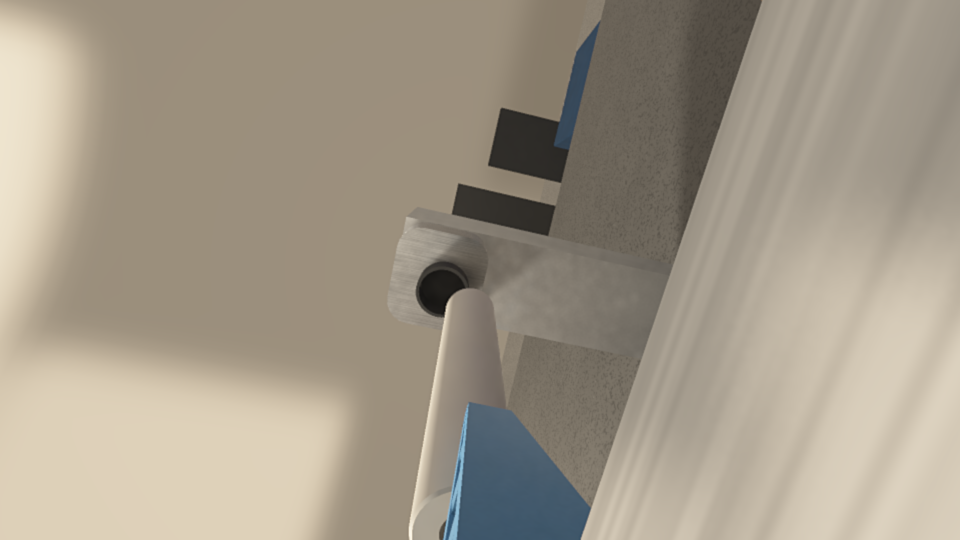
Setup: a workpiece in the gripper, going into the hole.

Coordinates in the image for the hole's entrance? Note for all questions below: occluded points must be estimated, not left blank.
(442, 292)
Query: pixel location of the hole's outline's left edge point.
(418, 290)
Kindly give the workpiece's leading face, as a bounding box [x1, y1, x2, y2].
[446, 288, 493, 333]
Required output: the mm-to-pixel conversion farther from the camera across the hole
2.5
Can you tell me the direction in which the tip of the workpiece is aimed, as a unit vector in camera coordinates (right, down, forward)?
[-0.01, -0.26, 0.97]
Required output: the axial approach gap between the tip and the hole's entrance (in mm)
15.8 mm
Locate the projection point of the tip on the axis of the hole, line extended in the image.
(440, 304)
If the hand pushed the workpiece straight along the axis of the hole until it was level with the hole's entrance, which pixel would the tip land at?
(469, 298)
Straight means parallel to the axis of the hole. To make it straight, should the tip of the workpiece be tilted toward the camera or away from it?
The tip should be tilted 2° away from the camera.
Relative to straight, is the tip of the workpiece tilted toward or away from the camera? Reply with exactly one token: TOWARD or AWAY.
TOWARD
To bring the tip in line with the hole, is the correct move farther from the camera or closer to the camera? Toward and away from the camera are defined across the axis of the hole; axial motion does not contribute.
closer
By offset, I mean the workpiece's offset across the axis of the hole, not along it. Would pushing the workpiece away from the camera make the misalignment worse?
Yes
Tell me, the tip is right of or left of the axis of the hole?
right
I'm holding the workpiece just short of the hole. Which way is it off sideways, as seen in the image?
Right.
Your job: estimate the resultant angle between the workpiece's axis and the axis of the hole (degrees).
2°
